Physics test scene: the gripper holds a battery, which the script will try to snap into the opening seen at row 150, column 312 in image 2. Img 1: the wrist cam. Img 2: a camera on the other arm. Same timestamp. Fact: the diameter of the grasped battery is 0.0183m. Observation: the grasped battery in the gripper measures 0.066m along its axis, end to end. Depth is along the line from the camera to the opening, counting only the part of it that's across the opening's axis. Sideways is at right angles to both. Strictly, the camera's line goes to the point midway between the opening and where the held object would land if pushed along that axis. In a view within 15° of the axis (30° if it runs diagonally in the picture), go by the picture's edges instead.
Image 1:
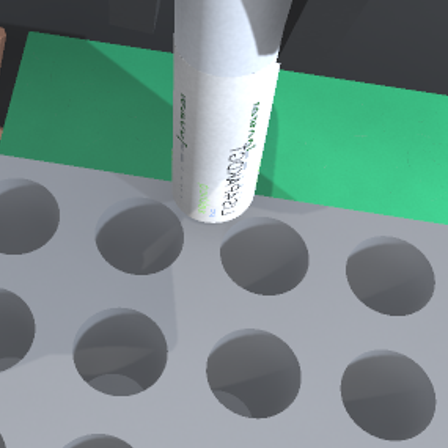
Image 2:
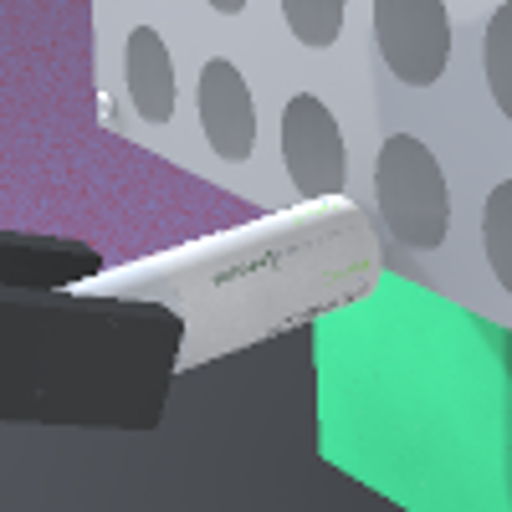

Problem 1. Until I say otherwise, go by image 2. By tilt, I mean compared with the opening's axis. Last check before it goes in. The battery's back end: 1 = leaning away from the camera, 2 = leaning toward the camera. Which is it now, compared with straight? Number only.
2

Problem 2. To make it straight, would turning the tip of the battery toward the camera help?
Yes

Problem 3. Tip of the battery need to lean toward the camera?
Yes

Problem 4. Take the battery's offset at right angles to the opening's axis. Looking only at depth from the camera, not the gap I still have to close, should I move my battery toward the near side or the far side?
Toward the far side.

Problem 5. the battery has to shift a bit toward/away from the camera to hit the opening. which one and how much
away, 7.0 mm

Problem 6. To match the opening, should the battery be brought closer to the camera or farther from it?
Farther

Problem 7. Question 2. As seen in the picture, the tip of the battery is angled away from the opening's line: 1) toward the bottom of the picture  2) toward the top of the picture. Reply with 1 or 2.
2

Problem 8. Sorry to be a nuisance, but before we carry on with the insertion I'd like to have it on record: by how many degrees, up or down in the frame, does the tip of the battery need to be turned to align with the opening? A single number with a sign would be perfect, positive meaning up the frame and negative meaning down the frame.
-3°

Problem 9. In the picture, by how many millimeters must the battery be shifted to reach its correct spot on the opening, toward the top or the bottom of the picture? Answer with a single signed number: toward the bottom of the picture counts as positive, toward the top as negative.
-17.3 mm

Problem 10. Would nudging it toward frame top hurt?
No
